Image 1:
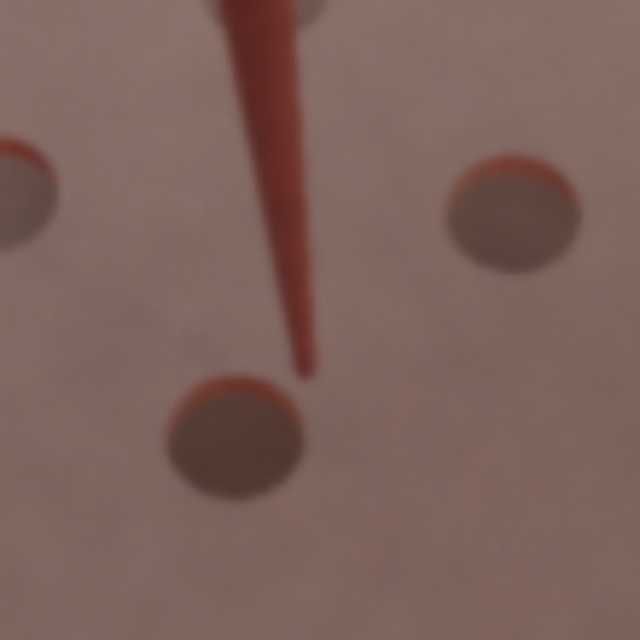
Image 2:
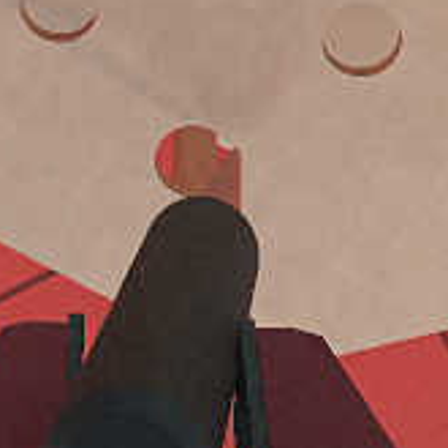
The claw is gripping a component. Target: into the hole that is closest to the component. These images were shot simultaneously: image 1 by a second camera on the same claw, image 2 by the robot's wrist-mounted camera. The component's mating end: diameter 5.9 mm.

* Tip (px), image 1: [306, 371]
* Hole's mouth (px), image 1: [235, 436]
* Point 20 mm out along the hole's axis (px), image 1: [224, 253]
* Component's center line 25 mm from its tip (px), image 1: [257, 14]
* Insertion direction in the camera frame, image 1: [0.05, 0.52, 0.85]
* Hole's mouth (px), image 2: [193, 161]
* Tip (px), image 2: [235, 154]
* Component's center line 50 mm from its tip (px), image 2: [198, 262]
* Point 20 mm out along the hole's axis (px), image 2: [192, 266]
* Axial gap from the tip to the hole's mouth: 3 mm
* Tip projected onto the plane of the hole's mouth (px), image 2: [234, 141]
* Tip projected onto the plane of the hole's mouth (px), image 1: [307, 396]
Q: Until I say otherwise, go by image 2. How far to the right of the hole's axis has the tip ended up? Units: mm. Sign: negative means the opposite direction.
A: 4
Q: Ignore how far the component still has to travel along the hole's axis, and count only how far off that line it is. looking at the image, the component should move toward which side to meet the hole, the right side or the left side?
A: the left side
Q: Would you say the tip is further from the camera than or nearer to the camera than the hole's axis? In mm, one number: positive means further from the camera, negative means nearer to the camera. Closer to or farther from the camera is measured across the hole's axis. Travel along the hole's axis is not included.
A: -2
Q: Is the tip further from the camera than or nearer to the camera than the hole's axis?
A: Nearer
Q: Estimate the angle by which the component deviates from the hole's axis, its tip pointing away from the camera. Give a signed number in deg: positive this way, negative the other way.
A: 18
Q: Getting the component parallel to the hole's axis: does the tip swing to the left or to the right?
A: Left
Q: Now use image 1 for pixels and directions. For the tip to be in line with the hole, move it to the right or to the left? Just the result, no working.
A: Left
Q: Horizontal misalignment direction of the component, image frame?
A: right
